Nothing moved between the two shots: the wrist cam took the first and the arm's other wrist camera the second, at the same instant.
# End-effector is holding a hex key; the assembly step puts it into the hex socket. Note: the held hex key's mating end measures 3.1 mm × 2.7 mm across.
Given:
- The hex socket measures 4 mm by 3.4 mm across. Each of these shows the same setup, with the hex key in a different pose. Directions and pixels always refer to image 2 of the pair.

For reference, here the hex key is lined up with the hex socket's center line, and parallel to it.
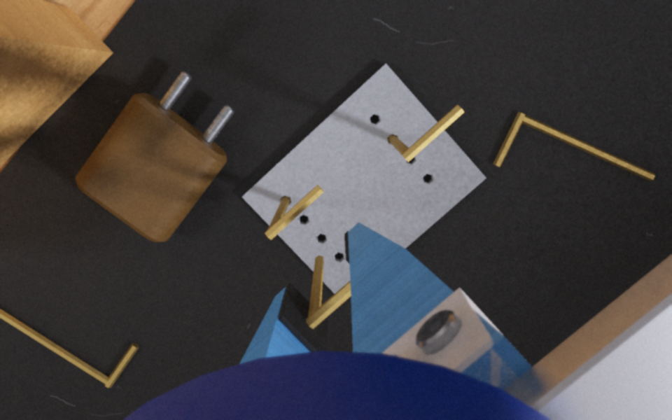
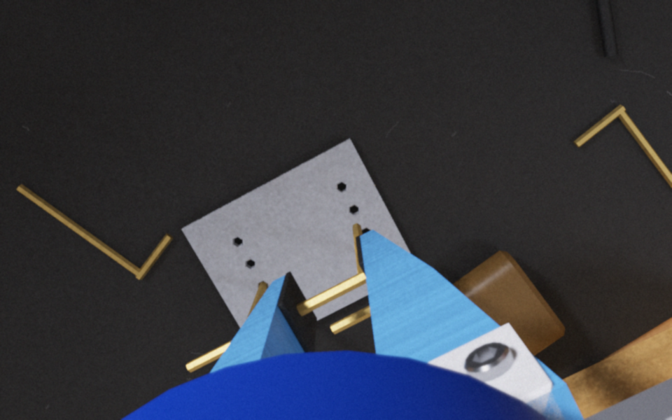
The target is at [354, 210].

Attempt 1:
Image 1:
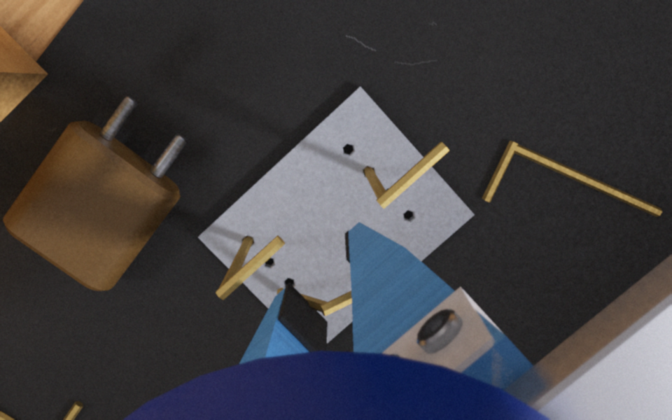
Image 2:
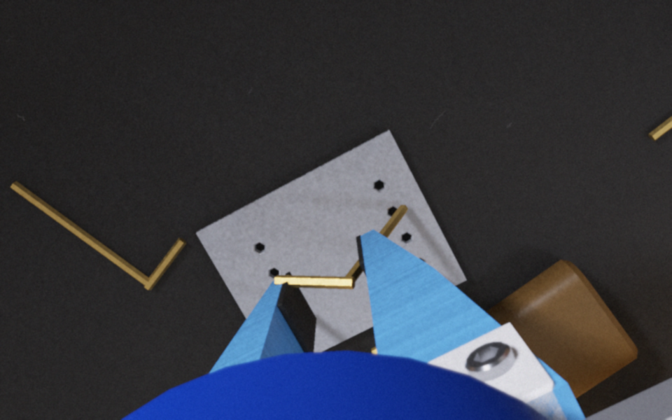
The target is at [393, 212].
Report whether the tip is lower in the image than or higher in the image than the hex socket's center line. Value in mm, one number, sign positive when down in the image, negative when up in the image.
-1.7
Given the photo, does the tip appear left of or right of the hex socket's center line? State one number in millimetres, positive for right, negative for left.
3.3
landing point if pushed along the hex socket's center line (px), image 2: [403, 207]
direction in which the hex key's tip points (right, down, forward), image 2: [0.34, -0.33, 0.88]
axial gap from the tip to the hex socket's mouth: 1.7 mm

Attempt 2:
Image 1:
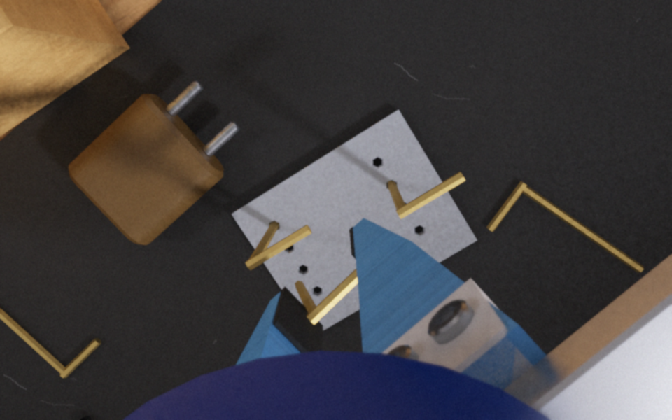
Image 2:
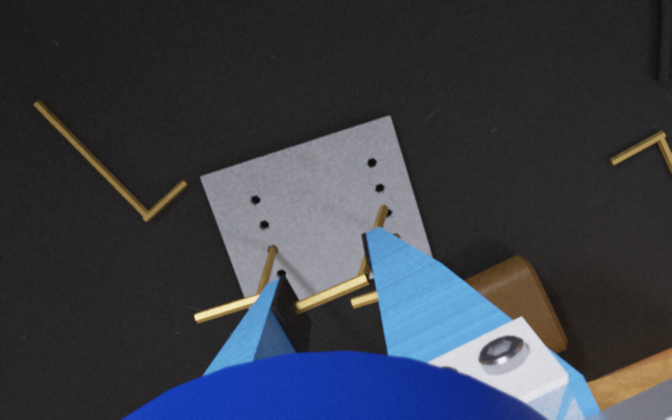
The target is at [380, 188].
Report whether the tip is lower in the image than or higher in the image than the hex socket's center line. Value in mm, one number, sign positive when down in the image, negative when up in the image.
1.9
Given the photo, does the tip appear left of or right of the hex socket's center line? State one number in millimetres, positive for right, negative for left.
-1.1
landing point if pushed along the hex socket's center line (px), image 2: [377, 194]
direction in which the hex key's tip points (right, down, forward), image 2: [0.17, -0.32, 0.93]
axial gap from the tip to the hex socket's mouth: 25.7 mm

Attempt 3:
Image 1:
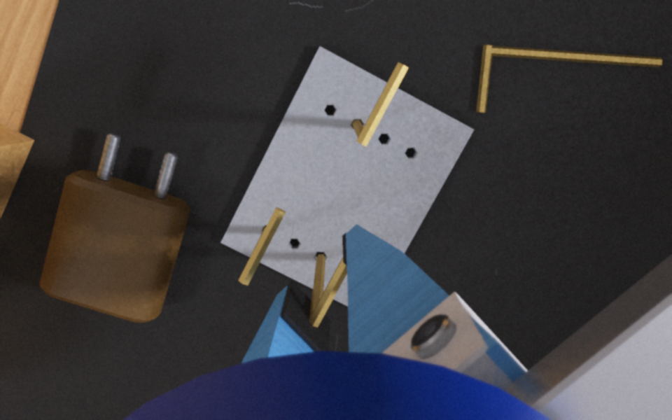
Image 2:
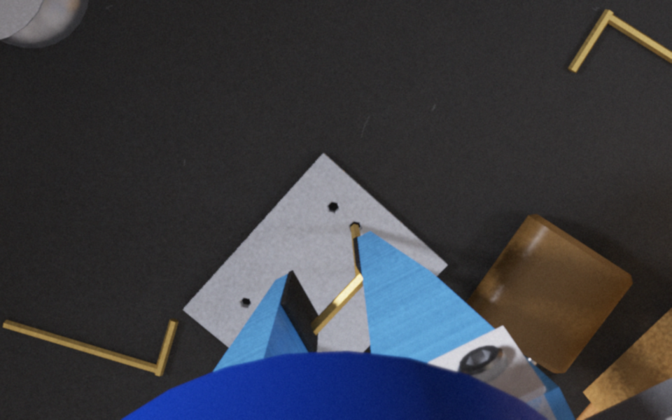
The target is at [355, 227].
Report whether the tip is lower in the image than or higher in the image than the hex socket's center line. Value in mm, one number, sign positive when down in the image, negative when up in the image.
0.0
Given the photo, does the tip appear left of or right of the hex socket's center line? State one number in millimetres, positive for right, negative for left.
-0.2
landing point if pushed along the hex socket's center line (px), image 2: [354, 227]
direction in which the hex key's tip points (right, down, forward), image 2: [0.00, -0.19, 0.98]
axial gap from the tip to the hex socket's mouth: 1.5 mm

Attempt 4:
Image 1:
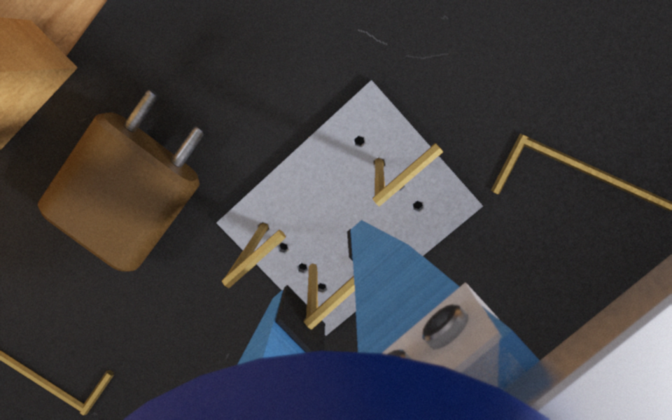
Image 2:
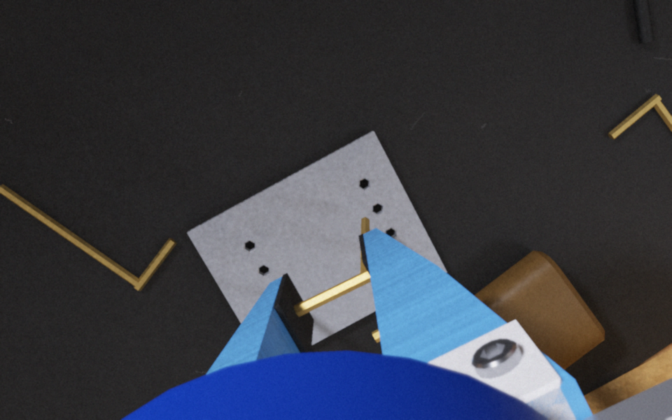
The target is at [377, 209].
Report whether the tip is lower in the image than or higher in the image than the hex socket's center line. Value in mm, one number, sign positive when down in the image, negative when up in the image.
2.4
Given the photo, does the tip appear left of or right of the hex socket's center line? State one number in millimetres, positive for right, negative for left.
-5.6
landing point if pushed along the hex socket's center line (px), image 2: [362, 216]
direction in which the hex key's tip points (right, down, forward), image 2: [0.04, -0.23, 0.97]
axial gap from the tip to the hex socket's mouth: 9.4 mm
